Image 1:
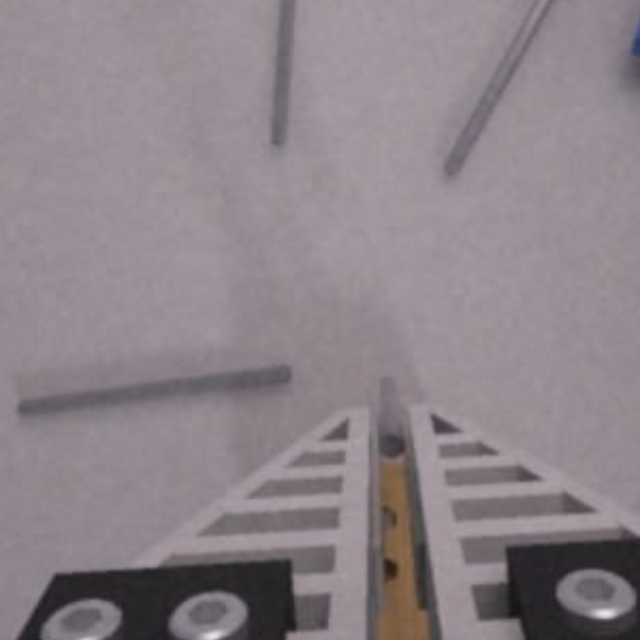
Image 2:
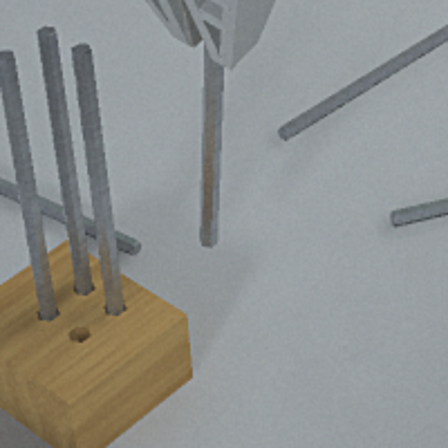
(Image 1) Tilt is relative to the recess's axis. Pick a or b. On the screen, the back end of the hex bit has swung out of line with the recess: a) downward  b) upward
a

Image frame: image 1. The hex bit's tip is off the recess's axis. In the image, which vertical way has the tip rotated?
Up

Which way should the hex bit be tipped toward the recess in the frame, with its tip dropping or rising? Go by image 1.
dropping

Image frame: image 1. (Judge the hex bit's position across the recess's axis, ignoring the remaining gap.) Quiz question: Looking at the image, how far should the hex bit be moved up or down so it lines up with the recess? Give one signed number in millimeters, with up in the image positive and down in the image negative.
-32.3 mm

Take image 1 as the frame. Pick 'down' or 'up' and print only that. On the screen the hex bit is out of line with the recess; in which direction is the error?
up

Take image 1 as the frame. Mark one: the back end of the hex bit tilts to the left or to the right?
right

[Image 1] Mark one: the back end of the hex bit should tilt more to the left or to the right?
left

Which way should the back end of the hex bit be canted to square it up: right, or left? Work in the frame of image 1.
It should be canted left.
